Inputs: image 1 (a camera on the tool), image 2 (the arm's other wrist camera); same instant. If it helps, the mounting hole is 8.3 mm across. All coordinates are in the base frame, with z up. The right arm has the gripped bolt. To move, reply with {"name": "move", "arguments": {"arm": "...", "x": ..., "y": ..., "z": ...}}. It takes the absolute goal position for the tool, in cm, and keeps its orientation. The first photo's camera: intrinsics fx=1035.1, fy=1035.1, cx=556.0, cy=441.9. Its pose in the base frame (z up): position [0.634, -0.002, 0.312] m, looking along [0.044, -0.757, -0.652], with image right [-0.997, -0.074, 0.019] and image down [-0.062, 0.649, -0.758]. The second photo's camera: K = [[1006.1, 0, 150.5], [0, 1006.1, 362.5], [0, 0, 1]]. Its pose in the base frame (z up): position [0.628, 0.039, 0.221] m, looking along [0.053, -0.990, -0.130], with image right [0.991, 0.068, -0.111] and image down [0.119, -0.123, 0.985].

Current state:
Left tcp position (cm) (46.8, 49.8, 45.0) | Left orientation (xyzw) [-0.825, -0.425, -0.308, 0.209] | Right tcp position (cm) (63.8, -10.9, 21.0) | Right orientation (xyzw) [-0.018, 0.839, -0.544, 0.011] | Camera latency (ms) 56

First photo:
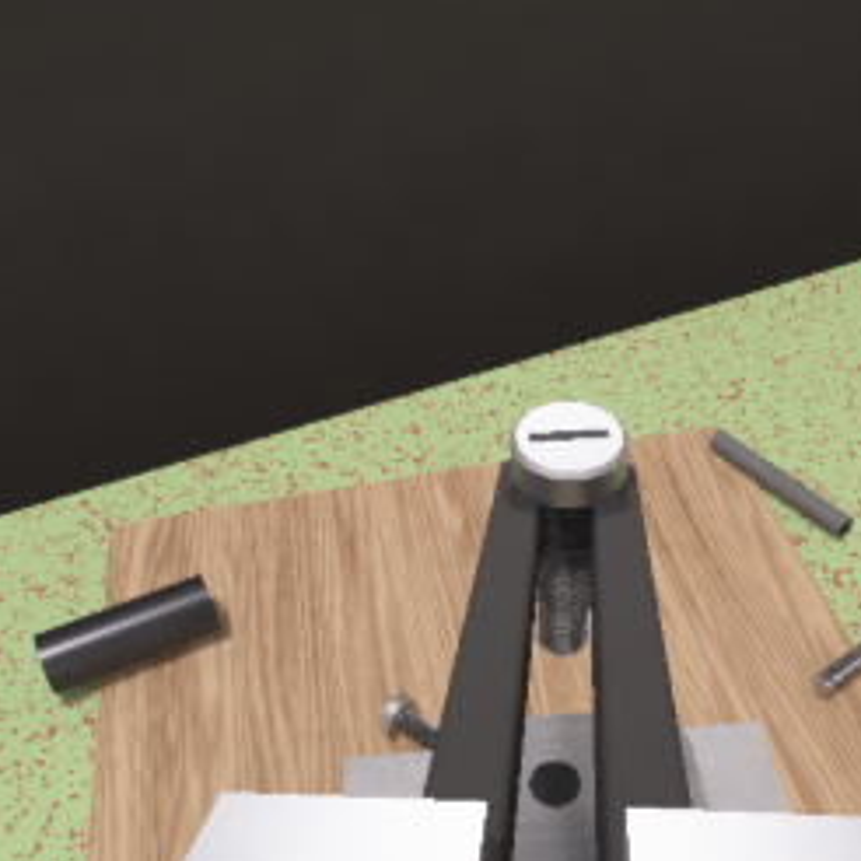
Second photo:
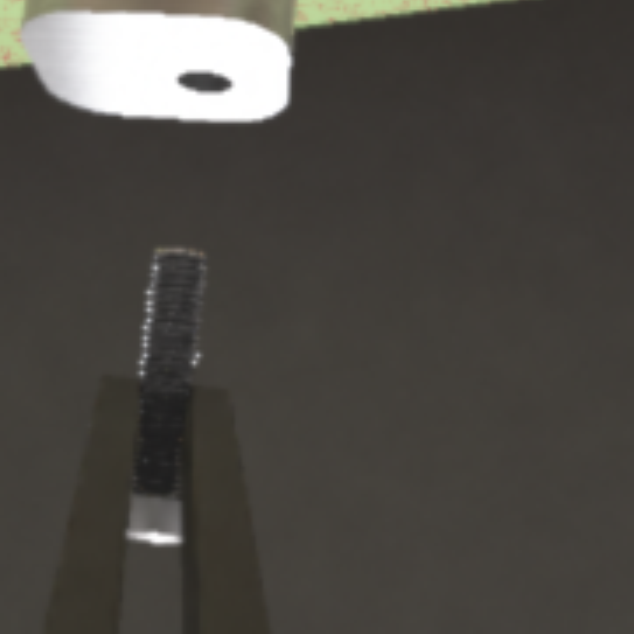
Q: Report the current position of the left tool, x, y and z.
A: (46.8, 49.8, 45.0)
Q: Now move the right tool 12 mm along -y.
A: {"name": "move", "arguments": {"arm": "right", "x": 63.8, "y": -12.1, "z": 21.0}}
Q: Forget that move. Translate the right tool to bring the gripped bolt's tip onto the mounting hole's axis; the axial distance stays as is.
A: {"name": "move", "arguments": {"arm": "right", "x": 63.8, "y": -9.7, "z": 21.0}}
